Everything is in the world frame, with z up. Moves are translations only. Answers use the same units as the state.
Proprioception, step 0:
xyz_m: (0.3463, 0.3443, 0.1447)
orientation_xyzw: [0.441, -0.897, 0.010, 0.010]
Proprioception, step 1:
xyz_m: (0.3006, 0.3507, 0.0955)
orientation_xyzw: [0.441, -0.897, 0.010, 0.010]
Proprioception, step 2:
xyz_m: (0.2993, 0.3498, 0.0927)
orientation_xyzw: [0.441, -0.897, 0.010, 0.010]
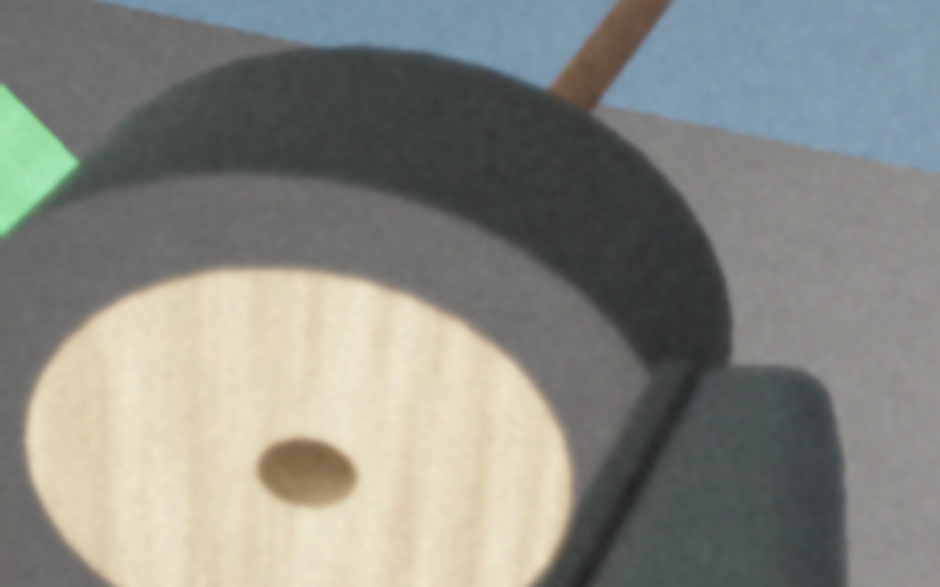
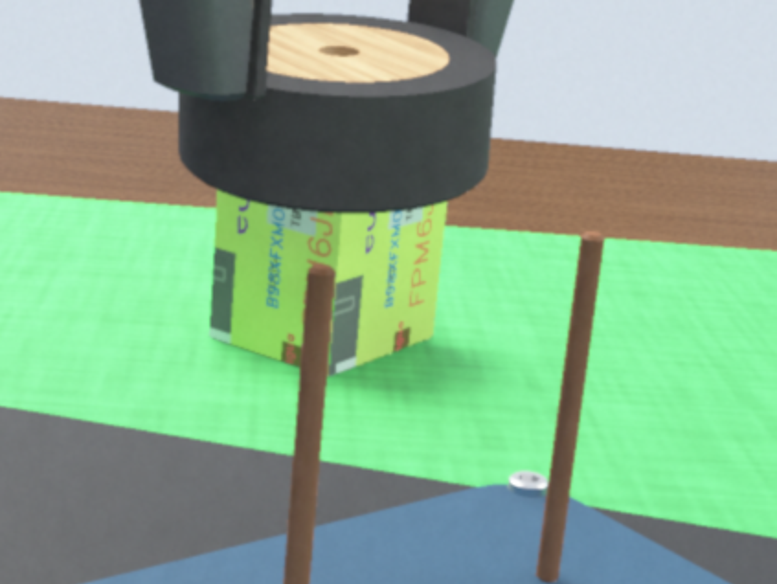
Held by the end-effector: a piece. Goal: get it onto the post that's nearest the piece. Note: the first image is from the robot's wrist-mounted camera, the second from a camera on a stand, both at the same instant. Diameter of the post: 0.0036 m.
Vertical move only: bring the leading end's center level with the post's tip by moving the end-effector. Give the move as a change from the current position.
(0.0000, 0.0000, -0.0140)

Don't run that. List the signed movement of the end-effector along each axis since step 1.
(-0.0013, -0.0009, -0.0028)

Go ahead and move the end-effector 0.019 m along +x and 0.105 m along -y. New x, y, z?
(0.3183, 0.2448, 0.0927)
